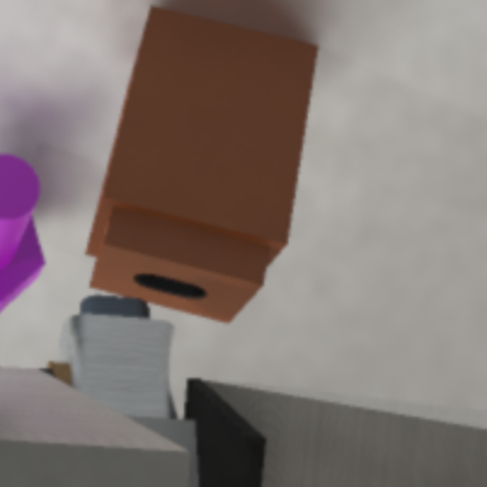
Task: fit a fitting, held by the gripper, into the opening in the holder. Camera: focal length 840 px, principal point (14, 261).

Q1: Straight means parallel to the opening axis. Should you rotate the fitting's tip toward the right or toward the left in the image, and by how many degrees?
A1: Toward the right, 13°
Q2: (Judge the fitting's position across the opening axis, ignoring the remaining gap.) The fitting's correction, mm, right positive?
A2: 8 mm
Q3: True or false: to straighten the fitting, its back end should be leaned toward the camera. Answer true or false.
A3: false
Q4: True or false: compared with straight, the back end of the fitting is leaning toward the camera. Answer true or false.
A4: true
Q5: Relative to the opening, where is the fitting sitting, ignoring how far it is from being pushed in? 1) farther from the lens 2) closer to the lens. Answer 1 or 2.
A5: 2
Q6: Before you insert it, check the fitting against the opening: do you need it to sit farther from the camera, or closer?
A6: Farther
